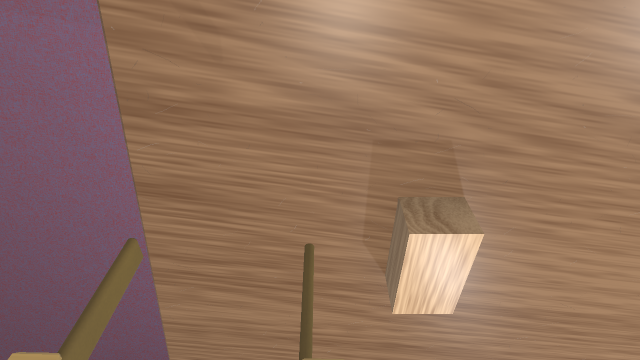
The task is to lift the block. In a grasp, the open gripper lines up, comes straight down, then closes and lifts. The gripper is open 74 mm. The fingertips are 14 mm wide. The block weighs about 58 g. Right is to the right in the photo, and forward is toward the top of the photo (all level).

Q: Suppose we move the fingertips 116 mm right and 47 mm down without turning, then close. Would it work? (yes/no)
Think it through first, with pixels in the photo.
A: Open fingertips: [381, 185] and [510, 190]
Their height above the table: 9 mm
Way in: clear.
Between the pads: nothing. They close 6 mm to the side of it.
Answer: no
